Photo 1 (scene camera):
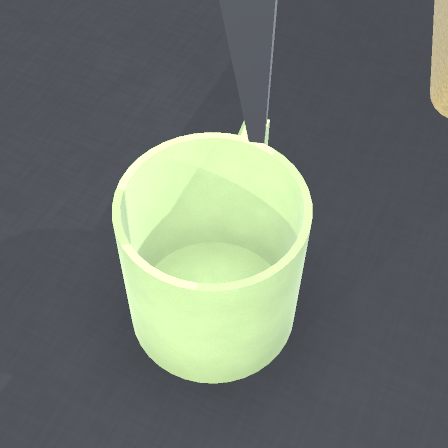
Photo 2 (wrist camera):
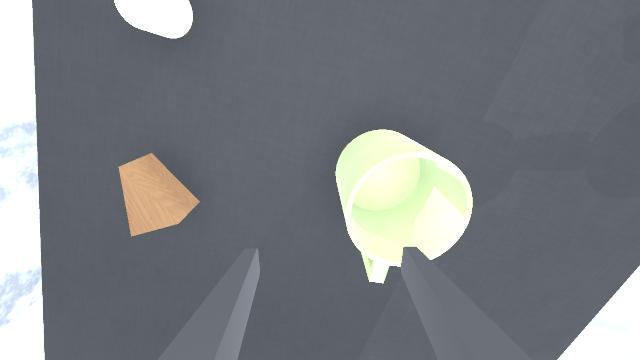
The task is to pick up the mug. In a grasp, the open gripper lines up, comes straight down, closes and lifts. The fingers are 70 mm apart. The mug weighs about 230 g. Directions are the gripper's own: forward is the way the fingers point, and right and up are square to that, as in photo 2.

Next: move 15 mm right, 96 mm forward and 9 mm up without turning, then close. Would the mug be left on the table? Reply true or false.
false

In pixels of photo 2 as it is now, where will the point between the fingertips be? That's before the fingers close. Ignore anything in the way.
(342, 176)

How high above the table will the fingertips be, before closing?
39 mm

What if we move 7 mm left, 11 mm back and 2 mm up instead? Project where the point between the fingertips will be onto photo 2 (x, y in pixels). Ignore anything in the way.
(315, 270)

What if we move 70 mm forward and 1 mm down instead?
(325, 200)

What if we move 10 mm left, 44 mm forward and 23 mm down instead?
(311, 246)

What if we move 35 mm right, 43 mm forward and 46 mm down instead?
(375, 274)
